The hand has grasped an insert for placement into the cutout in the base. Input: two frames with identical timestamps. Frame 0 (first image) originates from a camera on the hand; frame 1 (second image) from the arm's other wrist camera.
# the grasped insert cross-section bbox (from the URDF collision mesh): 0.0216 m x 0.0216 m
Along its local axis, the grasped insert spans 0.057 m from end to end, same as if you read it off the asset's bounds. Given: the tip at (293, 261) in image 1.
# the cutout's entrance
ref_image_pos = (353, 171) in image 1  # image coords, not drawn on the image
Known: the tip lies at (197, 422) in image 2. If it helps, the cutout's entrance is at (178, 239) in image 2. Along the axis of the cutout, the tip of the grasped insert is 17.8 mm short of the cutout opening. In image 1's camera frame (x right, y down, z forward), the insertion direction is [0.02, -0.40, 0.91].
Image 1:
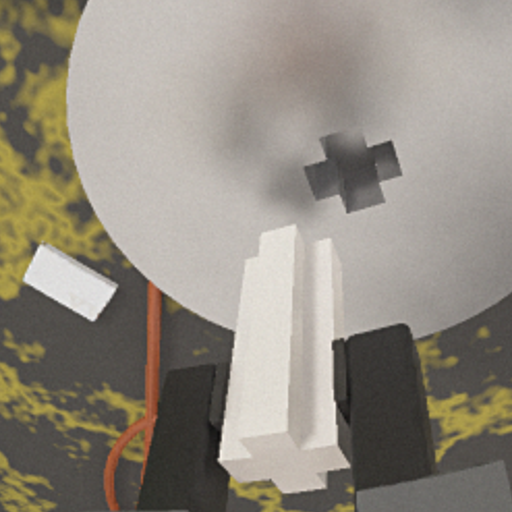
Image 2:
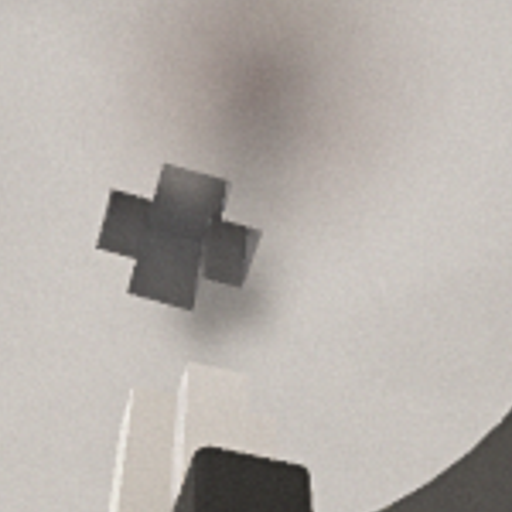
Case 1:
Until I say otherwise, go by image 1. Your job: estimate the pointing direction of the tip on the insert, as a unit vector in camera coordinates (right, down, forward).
[0.02, -0.46, 0.89]
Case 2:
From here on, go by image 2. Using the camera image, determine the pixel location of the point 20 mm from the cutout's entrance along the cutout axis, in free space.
(164, 309)
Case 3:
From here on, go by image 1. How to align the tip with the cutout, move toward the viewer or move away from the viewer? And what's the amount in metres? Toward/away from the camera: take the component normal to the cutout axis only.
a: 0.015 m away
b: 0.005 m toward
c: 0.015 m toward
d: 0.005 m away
c
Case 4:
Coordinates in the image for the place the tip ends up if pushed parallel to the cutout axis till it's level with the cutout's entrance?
(295, 221)
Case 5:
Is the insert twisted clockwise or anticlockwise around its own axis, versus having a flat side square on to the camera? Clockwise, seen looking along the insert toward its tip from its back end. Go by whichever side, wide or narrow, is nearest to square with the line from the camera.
Anticlockwise
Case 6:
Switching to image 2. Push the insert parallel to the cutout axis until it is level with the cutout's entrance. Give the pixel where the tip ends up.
(206, 354)
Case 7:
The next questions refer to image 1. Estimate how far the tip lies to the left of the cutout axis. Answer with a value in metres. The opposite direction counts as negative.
0.016
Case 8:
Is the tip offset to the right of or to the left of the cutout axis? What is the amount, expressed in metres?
Left, 0.016 m
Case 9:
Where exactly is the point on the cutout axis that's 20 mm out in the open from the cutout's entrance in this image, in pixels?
(358, 213)
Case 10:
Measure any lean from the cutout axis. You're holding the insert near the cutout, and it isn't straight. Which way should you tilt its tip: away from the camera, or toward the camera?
away
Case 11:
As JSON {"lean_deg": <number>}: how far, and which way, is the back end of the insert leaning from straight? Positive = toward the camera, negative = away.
{"lean_deg": -3}
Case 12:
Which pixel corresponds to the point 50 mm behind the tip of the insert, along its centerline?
(286, 435)
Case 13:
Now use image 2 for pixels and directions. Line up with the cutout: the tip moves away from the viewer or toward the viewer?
Toward
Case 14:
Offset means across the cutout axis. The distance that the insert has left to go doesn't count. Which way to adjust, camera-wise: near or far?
Near.
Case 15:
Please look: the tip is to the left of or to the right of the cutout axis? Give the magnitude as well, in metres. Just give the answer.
Right, 0.007 m
